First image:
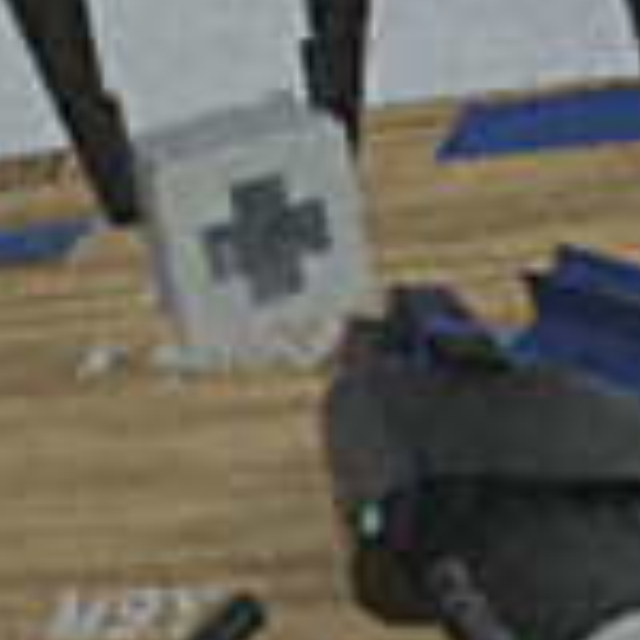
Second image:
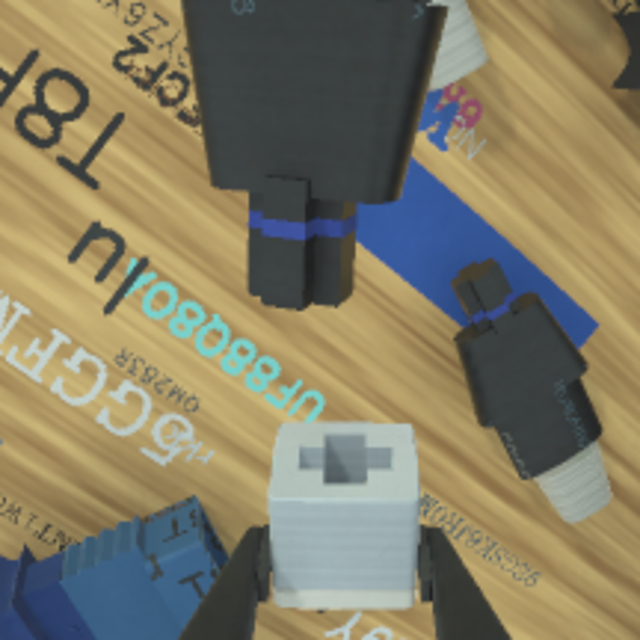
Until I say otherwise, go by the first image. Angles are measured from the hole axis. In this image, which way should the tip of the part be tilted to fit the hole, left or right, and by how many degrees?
Left, 2 degrees
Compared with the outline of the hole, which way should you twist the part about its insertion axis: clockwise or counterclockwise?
Twist it counterclockwise.
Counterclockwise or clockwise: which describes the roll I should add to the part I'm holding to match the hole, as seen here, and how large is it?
Counterclockwise, 19°.
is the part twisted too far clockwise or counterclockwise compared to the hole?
clockwise
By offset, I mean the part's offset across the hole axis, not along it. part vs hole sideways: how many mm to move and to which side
8.3 mm, left
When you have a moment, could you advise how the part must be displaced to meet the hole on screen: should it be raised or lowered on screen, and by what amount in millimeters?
Raised, 7.1 mm
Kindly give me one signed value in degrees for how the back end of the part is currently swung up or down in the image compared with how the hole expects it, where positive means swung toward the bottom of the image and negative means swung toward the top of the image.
+6°
